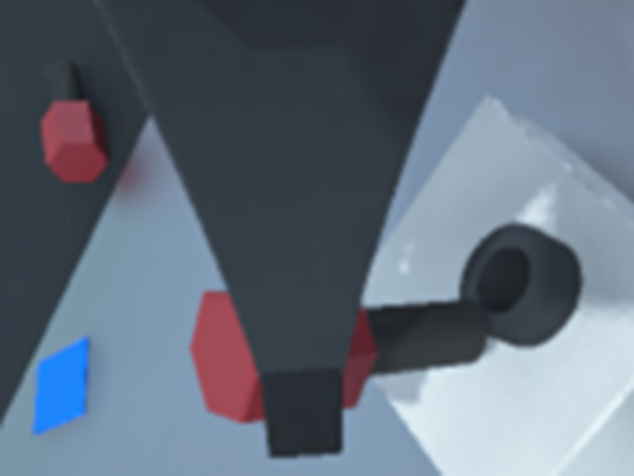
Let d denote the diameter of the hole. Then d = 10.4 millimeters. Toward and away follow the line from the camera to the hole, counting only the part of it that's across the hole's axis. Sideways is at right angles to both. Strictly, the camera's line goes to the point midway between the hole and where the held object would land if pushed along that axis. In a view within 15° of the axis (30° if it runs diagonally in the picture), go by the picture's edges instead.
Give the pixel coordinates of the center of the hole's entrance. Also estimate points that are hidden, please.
(503, 279)
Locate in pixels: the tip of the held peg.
(465, 332)
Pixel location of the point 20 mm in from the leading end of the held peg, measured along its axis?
(357, 343)
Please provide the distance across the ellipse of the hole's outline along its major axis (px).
70
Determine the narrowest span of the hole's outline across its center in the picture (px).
50
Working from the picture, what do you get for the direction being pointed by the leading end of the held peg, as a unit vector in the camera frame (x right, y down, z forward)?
[0.83, -0.14, 0.54]
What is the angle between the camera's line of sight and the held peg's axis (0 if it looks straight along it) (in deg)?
49.3
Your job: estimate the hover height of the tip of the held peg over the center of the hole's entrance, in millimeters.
2
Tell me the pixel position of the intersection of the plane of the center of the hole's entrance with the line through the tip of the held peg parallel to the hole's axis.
(473, 335)
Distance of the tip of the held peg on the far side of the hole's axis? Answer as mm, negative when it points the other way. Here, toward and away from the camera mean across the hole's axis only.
1
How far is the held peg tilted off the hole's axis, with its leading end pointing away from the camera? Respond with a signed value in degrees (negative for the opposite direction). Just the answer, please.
-1.4
